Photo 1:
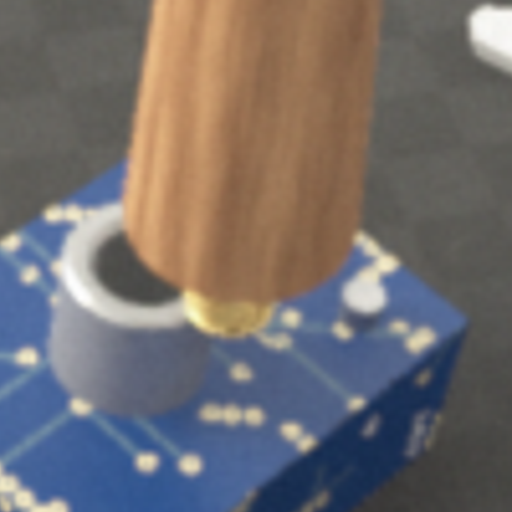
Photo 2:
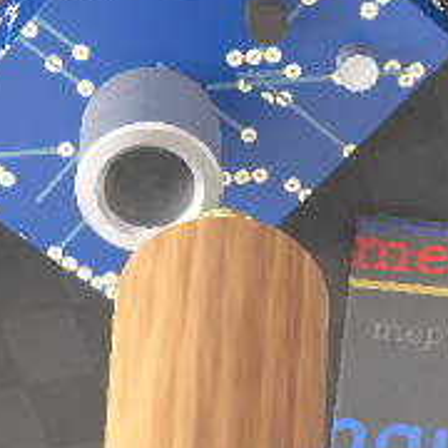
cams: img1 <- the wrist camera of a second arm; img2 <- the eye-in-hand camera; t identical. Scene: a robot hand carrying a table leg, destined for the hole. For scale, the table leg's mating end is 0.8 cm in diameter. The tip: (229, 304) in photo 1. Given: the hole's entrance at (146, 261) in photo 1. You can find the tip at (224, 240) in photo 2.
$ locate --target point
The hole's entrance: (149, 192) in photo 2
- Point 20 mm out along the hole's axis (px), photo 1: (175, 108)
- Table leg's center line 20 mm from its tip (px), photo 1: (249, 151)
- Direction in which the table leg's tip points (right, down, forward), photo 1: [-0.10, 0.67, 0.74]
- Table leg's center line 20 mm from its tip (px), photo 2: (219, 356)
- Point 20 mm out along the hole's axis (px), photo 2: (147, 302)
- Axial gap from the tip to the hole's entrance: 1.3 mm
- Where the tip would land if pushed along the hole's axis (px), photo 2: (224, 233)
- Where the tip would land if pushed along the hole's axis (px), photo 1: (227, 313)
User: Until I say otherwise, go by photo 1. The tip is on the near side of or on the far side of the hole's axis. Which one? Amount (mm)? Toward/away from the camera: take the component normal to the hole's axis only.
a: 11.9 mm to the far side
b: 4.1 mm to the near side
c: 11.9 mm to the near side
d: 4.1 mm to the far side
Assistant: b
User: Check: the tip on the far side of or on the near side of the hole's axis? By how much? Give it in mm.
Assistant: Near side, 4.1 mm
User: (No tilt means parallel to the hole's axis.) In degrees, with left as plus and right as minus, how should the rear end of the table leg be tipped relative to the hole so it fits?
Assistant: -3°
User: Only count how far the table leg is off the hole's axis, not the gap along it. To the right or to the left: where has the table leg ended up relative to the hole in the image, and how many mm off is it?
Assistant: To the right, 7.9 mm
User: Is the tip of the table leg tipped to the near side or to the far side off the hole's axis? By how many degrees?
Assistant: Far side, 1 degree
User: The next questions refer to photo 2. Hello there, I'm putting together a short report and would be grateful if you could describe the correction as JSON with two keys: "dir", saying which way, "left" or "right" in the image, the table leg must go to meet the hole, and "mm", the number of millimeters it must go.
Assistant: {"dir": "left", "mm": 7.4}
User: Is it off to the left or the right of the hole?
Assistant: right
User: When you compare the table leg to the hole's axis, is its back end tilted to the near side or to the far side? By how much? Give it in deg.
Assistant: 0 degrees
